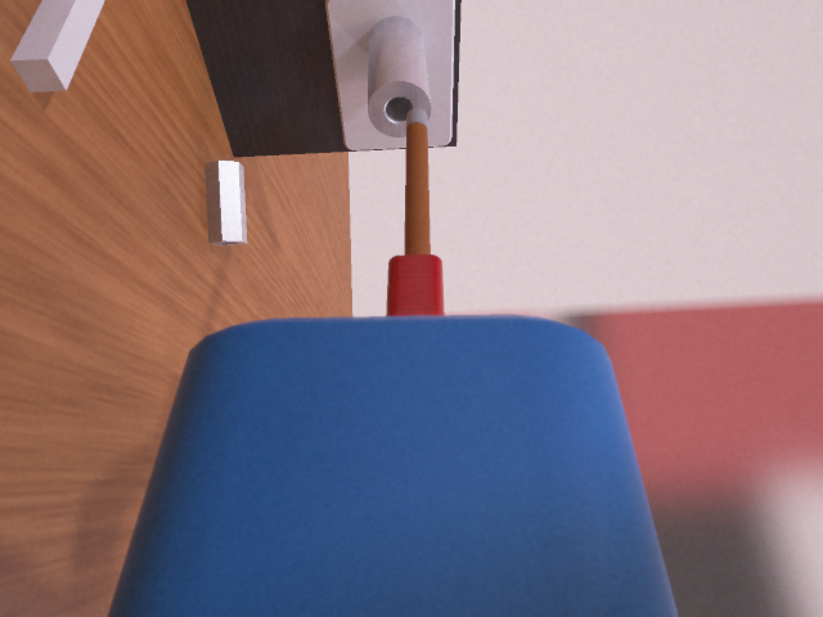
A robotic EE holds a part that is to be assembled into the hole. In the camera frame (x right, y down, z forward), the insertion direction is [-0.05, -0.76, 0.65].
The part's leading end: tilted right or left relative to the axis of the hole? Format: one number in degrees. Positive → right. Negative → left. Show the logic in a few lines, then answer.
Leading end at (416, 115)
50 mm back along its center line: (417, 212)
If it were straight, that would be at (425, 213)
The difference has a component of 8.3 px left
At about 3.53 px/mm, that's 8.3 / 3.53 = 2.4 mm
Its back end leans asin(2.4 / 50) = 3° that way, so its leading end points right
Answer: 3
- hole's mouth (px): (399, 110)
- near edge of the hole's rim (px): (398, 97)
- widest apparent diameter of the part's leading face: 15 px
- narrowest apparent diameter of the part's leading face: 13 px
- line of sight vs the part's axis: 32°
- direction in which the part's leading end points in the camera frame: [0.00, -0.75, 0.66]
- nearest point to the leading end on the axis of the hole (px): (399, 117)
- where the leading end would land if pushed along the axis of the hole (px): (416, 108)
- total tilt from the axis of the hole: 3°
